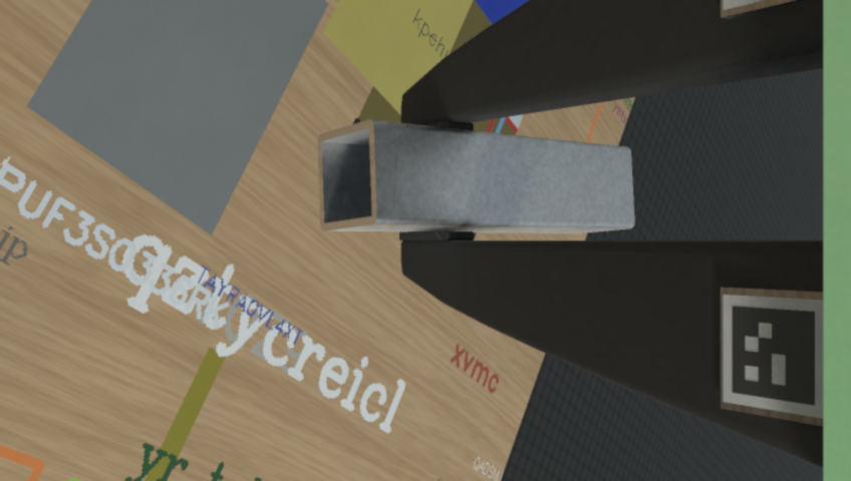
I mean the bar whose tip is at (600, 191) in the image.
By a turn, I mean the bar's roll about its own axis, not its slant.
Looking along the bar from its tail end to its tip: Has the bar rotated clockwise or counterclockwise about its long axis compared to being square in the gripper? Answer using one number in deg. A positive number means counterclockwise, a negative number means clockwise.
4

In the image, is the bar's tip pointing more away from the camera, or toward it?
away

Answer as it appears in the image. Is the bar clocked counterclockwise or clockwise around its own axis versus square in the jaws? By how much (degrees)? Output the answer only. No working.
counterclockwise, 4°

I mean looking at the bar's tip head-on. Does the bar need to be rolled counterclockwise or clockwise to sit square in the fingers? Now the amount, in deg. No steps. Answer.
counterclockwise, 4°

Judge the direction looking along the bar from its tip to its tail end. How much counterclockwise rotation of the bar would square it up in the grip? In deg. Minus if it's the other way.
4
